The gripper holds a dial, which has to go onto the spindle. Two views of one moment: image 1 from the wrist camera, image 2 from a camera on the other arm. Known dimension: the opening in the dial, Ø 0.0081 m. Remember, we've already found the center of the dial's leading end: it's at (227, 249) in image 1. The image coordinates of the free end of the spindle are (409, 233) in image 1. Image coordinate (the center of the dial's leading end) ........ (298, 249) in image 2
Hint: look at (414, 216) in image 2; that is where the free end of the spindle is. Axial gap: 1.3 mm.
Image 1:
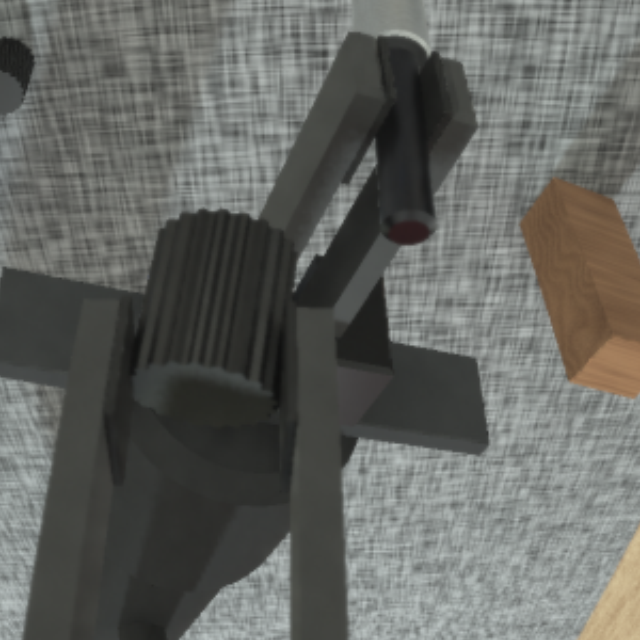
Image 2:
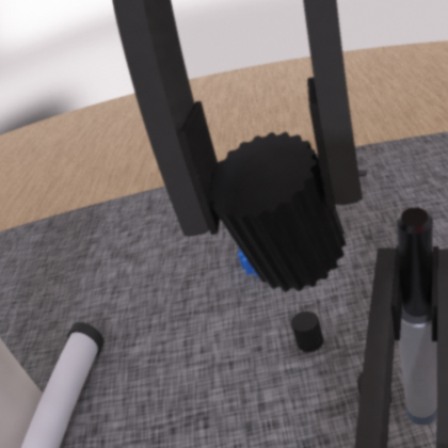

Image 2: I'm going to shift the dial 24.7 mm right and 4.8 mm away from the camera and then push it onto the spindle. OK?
Not yet. Tilt the dial's back end 6° right and 4° away from the camera, pivoting on its leading end. Then make that move, and guide it straight on.
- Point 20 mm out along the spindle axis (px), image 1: (418, 359)
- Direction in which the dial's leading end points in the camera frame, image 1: [0.12, -0.87, 0.48]
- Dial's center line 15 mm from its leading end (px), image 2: (274, 200)
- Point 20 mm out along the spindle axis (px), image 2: (412, 141)
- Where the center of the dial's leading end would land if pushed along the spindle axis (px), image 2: (300, 253)
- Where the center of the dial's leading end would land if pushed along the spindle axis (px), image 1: (227, 242)
